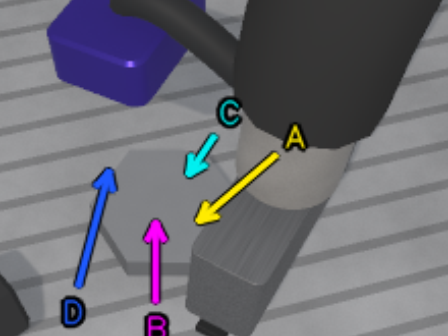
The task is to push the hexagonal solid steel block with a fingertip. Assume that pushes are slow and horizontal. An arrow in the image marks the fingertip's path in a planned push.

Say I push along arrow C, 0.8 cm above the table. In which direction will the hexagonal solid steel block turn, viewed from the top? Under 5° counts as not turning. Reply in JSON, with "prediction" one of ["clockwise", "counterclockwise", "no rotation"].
{"prediction": "no rotation"}
